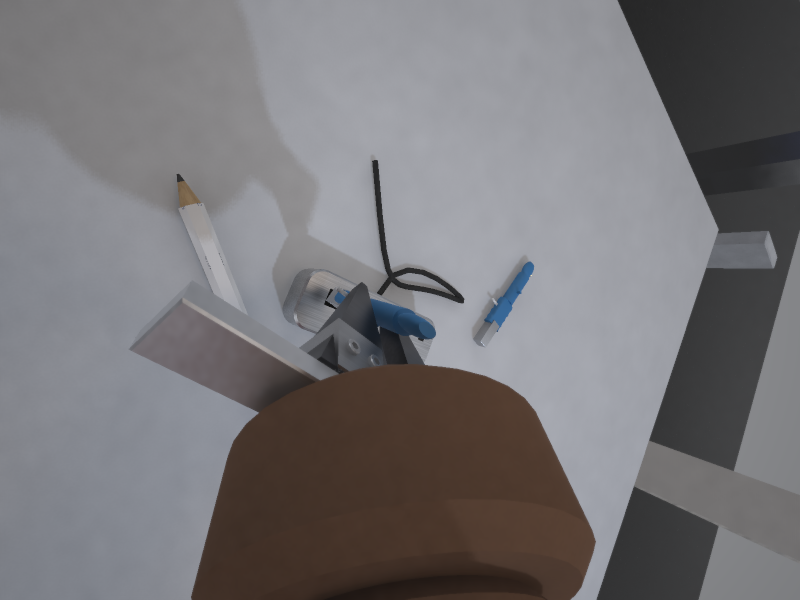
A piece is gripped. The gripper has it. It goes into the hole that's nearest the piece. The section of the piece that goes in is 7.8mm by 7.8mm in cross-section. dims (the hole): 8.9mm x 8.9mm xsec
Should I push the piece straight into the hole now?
No. Tilt the piece's back end 2.9 degrees toward the top of the picture and 4.2 degrees away from the viewer, pivoting on its leading end. Turn it 12.6 degrees anticlockwise, as seen from its back end. Move the piece 0.9 mm toward the bottom of the picture and 4.1 mm away from the viewer. Then guide it straight in.
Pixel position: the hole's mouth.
(334, 299)
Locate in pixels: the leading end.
(336, 298)
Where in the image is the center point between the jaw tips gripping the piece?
(373, 298)
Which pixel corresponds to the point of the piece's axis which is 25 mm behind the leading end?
(356, 305)
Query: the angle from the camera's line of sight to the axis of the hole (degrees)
23.9 degrees
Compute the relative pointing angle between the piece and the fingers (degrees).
35.8 degrees
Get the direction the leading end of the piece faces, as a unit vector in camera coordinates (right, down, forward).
[-0.48, -0.12, 0.87]
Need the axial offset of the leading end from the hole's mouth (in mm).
11.3 mm
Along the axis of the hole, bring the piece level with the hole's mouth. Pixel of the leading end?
(327, 296)
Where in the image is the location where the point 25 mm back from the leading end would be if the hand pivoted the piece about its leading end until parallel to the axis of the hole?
(360, 302)
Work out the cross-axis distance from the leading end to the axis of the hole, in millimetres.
4.2 mm
